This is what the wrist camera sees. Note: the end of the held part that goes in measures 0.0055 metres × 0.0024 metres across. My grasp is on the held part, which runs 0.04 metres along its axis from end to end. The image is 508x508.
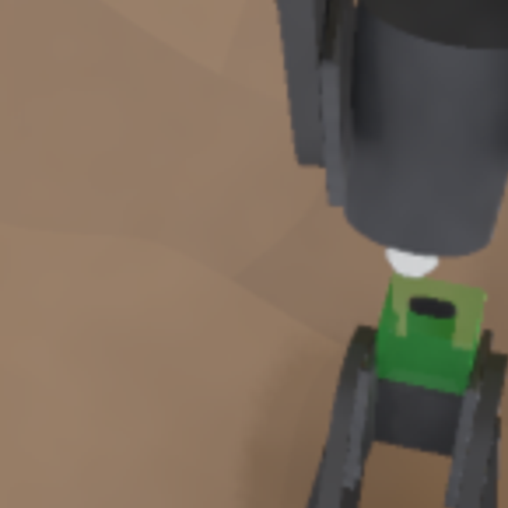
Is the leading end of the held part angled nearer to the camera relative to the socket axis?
no
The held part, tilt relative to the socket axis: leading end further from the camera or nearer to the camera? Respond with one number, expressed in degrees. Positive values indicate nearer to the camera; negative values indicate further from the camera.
-4.6
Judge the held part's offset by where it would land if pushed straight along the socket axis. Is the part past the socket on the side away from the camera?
Yes
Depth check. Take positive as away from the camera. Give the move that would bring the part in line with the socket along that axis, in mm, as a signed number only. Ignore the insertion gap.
-2.6
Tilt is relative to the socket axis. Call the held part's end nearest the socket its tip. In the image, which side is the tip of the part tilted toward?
Left
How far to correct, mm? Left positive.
-2.9 mm
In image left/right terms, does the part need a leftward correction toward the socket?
No
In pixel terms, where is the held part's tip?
(409, 270)
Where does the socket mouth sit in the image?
(432, 307)
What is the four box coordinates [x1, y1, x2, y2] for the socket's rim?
[407, 295, 457, 319]
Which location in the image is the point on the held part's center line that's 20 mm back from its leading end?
(428, 157)
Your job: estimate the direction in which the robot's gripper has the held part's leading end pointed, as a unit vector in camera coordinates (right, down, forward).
[-0.10, 0.45, 0.89]
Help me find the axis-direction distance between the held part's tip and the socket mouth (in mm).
3.0
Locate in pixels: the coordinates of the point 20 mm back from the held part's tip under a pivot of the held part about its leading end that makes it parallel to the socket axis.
(417, 143)
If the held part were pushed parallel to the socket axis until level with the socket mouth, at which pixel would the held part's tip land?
(408, 286)
